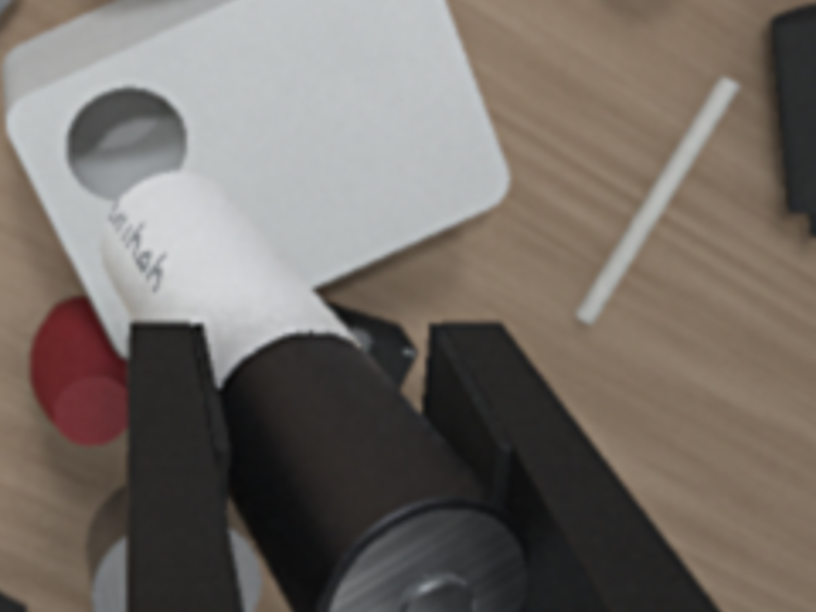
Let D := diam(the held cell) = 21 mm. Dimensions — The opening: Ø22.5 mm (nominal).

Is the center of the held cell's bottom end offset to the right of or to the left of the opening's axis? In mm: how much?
1.5 mm right

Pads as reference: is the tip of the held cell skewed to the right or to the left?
left

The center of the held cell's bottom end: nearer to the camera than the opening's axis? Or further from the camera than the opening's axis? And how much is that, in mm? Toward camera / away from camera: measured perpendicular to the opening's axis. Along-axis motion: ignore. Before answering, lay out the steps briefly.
Tip at (169, 238), opening at (126, 145)
Gap along the axis ≈ 41.5 mm
Pushed straight in, it lands at (130, 130)
Its miss has a component of 13.2 px nearer to the camera
Scale that way ≈ 5.08 px/mm
Offset = 13.2 / 5.08 = 2.6 mm
=> 2.6 mm nearer

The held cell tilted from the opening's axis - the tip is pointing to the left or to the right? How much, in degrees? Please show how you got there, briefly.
Tip at (169, 238)
50 mm back along its center line: (324, 457)
If it were straight, that would be at (255, 470)
The difference has a component of 69.2 px to the right
At about 9.79 px/mm, that's 69.2 / 9.79 = 7.1 mm
Its rear end leans asin(7.1 / 50) = 8° that way, so its tip points to the left
=> 8 deg left
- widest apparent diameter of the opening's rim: 123 px
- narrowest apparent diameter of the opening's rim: 113 px
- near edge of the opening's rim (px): (107, 91)
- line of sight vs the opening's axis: 24 deg
